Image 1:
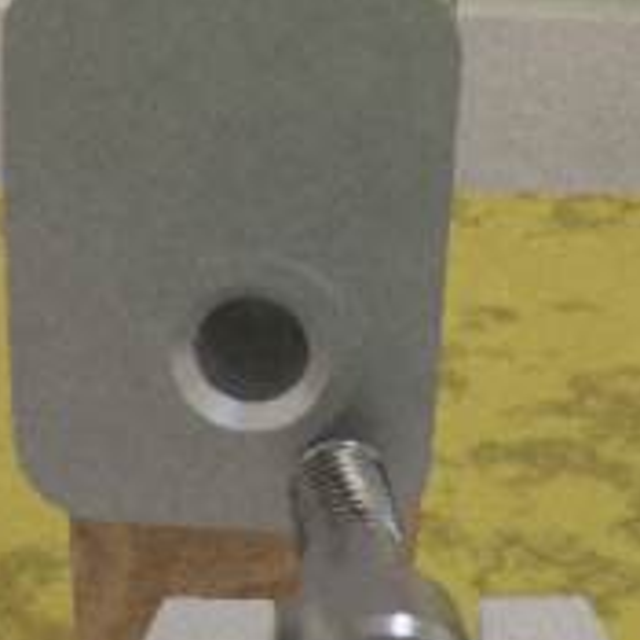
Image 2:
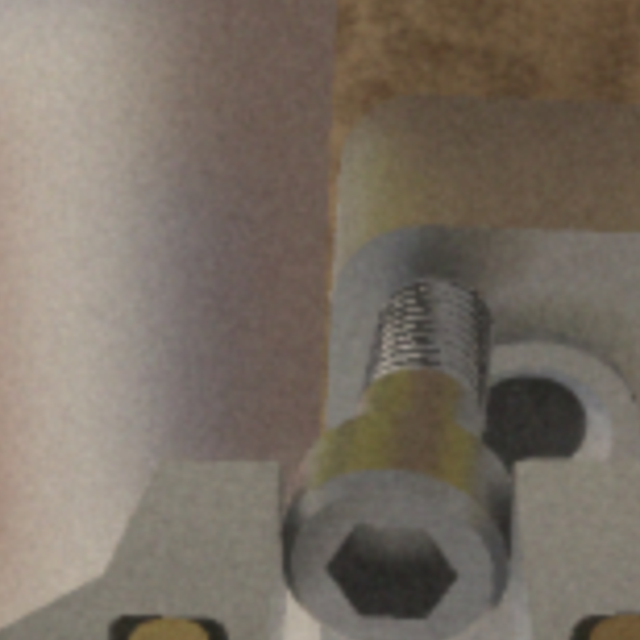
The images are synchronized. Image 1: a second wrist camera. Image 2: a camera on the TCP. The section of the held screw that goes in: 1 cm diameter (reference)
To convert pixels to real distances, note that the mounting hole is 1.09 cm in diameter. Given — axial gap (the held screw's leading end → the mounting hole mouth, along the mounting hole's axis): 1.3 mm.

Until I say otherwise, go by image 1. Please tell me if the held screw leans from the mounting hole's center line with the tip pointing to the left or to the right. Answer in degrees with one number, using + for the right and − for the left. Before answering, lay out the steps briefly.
Tip at (338, 483)
20 mm back along its center line: (361, 600)
If it were straight, that would be at (334, 600)
The difference has a component of 26.8 px to the right
At about 11.95 px/mm, that's 26.8 / 11.95 = 2.2 mm
Its rear end leans asin(2.2 / 20) = 6° that way, so its tip points to the left
Answer: -6
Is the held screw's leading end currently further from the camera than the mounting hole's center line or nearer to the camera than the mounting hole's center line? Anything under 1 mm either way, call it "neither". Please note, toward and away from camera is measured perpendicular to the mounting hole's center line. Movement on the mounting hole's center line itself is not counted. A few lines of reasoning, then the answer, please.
Image 1: tip at (338, 483), mounting hole at (249, 359)
Image 2: tip at (436, 325), mounting hole at (528, 439)
Let g be the gap along the axis, d the offset away from image 1's camera, and s the offset to the right in image 1
s ≈ 9.5 mm
In image 1 it looks 10.1 mm out along the axis: 0.42 g + 0.9 d - 0.07 s = 10.1
In image 2 it looks -10.5 mm out along the axis: 0.55 g - 0.81 d - 0.21 s = -10.5
Solving: g = 1.3 mm, d = 11.4 mm
Answer: Further
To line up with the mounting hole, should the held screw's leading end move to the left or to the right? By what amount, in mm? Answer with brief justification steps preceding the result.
Tip at (338, 483), mounting hole at (249, 359)
Gap along the axis ≈ 1.3 mm
Pushed straight in, it lands at (338, 476)
Its miss has a component of 100.6 px to the right
Scale that way ≈ 10.58 px/mm
Offset = 100.6 / 10.58 = 9.5 mm
Answer: 9.5 mm left
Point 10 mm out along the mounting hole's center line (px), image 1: (241, 407)
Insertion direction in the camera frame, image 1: [-0.07, -0.33, 0.94]
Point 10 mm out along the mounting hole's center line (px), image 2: (536, 504)
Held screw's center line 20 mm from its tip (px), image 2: (412, 455)
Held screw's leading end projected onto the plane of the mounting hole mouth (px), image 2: (436, 318)
